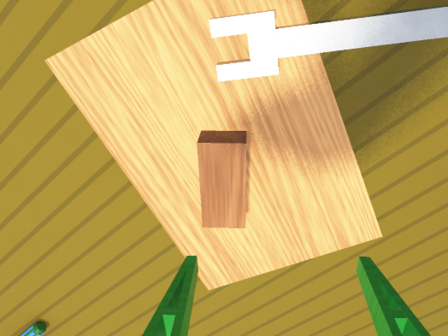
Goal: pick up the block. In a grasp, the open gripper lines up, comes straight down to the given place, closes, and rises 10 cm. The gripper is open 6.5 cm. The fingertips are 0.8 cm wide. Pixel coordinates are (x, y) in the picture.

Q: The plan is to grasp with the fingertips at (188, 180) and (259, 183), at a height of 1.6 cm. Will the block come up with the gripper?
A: Yes
